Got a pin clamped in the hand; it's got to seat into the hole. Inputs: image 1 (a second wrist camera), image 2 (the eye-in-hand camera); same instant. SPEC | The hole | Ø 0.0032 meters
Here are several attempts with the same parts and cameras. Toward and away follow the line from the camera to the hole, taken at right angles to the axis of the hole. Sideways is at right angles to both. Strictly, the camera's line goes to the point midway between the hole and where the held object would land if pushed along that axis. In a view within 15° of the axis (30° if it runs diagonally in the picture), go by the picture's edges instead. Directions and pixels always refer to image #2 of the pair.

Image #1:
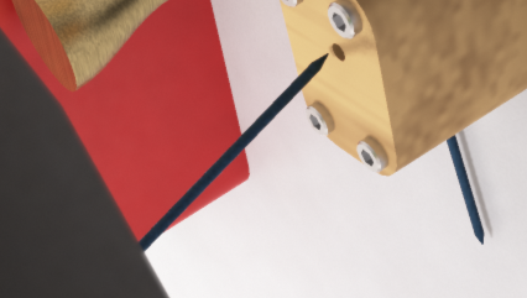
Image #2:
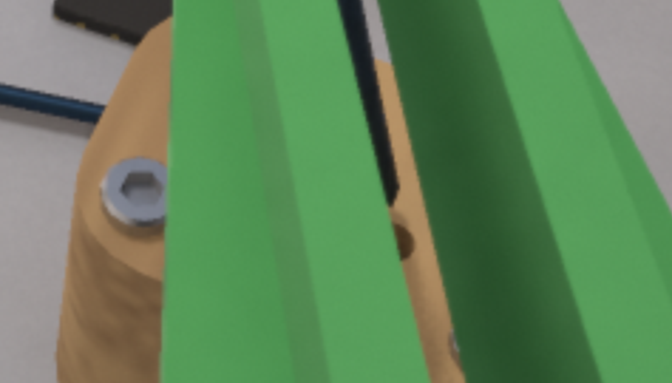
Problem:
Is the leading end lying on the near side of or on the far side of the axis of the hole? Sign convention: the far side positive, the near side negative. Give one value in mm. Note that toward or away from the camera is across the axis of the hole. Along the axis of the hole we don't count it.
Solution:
2.5
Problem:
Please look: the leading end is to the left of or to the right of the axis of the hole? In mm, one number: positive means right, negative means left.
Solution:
-1.0
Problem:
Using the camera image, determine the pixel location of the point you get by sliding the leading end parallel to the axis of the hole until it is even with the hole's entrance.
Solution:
(389, 209)

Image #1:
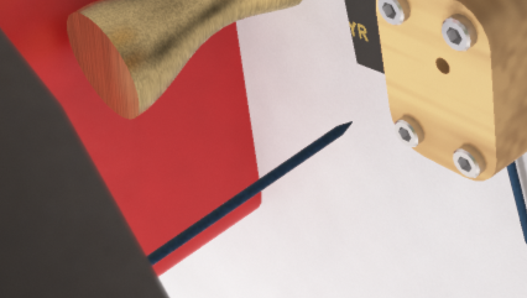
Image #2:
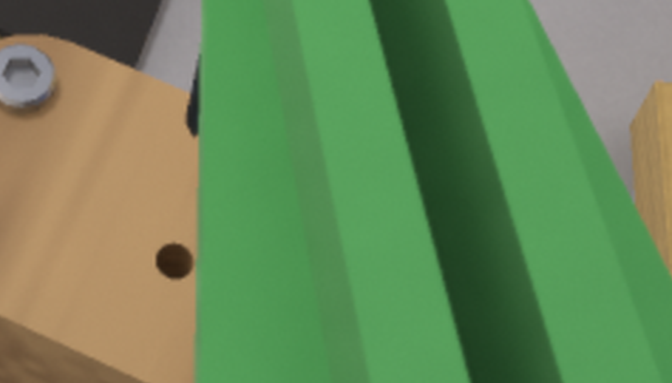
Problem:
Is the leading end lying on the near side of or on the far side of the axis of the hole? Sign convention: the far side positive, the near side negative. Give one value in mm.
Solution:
2.7
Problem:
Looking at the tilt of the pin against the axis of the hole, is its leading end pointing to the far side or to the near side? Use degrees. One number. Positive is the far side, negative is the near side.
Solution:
0.0
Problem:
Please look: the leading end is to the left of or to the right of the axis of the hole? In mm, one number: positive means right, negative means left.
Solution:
-0.8
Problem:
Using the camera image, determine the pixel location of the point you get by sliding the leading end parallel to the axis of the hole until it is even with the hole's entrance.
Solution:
(172, 228)

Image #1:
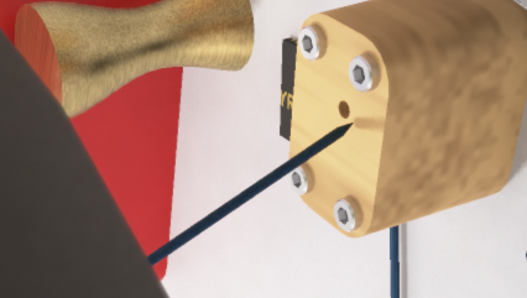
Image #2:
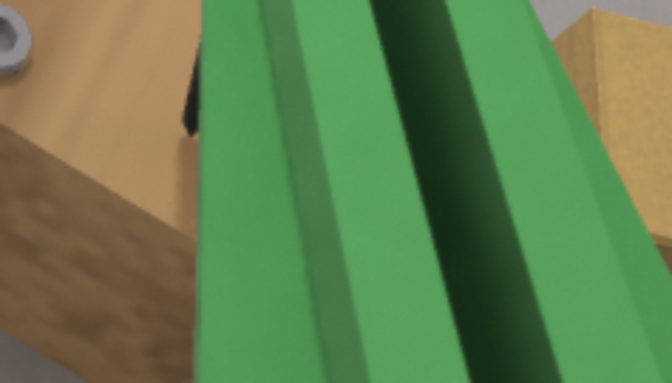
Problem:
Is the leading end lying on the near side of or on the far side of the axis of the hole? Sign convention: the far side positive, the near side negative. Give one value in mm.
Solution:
-3.1
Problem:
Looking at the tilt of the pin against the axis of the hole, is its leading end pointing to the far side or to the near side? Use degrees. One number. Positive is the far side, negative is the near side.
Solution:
11.0
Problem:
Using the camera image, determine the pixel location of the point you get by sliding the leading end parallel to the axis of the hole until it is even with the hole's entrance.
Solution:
(189, 136)

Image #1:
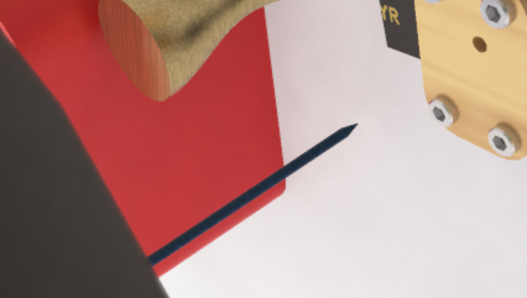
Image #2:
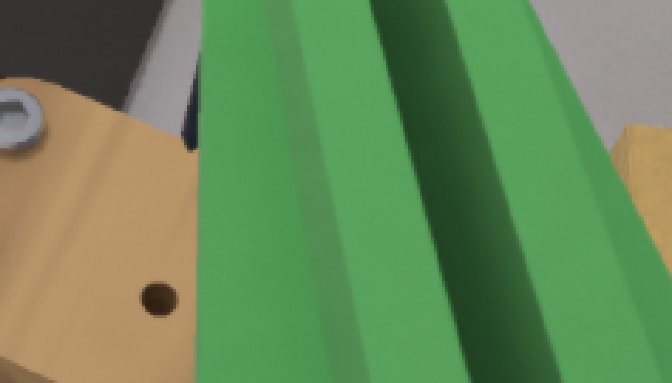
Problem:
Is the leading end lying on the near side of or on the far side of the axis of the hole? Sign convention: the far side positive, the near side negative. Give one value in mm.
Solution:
1.3
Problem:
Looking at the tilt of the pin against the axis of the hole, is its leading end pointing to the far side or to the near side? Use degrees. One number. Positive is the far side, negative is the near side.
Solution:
-0.8
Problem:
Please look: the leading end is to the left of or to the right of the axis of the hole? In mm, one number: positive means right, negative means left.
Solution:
-0.3
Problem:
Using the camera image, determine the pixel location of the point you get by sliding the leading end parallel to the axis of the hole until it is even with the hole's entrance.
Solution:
(158, 284)

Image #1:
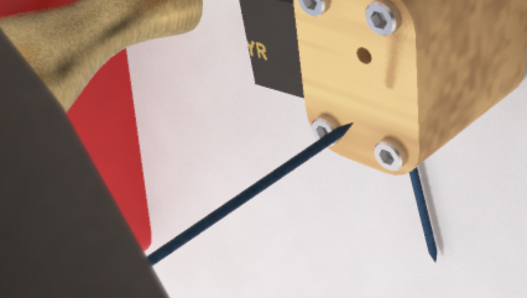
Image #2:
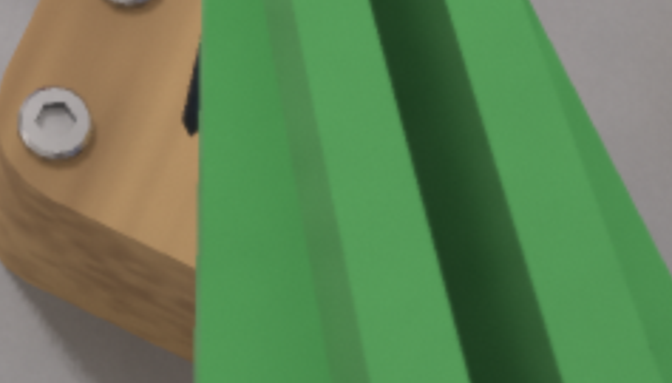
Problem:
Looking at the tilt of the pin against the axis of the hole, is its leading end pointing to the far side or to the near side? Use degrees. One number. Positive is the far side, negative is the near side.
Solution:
-7.7
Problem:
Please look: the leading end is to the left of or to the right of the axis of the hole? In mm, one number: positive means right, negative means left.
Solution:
-7.8
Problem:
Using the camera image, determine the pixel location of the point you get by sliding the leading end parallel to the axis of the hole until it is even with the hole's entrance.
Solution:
(178, 161)
